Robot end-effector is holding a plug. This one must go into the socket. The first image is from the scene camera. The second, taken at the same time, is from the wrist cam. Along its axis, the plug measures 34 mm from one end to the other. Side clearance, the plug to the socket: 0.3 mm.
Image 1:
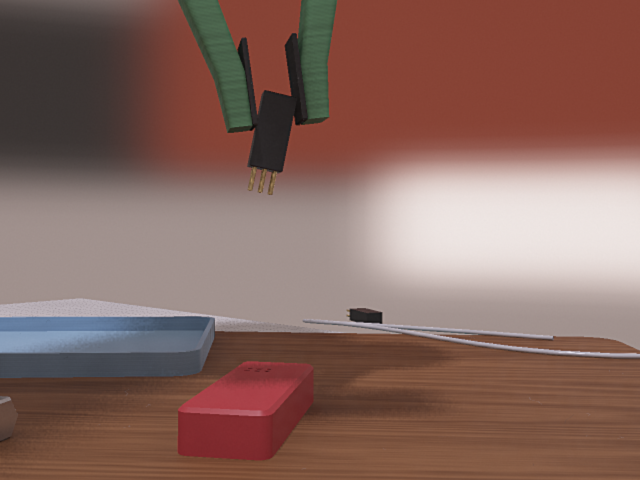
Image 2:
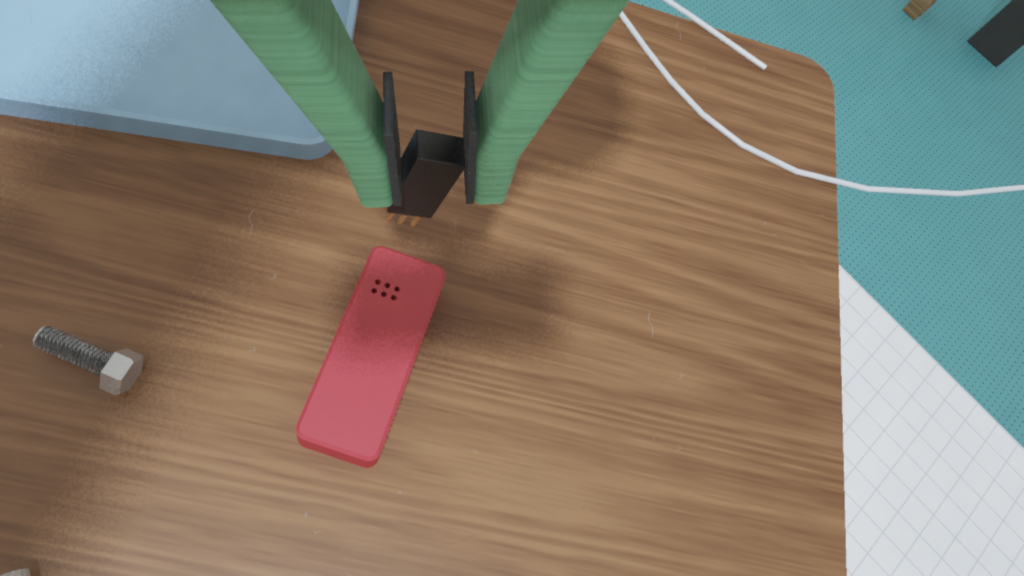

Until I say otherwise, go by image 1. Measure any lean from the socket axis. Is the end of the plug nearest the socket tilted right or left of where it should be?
left
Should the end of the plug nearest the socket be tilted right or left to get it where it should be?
right
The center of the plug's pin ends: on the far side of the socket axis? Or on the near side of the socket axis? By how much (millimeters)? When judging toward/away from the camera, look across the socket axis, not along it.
Near side, 5.4 mm
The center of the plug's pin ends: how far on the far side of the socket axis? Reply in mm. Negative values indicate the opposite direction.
-5.4
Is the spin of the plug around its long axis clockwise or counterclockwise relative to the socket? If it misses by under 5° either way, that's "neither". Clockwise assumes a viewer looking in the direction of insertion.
Counterclockwise
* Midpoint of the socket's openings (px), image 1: x=258, y=369
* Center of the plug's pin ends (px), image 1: x=259, y=192
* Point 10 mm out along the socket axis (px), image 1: x=258, y=341
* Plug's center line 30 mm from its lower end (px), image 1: x=277, y=107
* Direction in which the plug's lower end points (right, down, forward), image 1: [-0.20, 0.98, -0.01]
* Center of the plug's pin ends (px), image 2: x=400, y=216
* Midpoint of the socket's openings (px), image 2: x=385, y=289
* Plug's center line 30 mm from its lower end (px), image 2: x=435, y=156
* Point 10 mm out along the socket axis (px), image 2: x=387, y=277
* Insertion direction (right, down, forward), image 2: [-0.22, 0.39, 0.89]
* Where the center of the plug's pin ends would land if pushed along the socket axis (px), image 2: x=384, y=304
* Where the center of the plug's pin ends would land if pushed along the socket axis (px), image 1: x=258, y=372
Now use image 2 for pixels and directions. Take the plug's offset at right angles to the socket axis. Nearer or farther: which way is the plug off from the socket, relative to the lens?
Nearer
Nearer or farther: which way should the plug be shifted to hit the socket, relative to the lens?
Farther
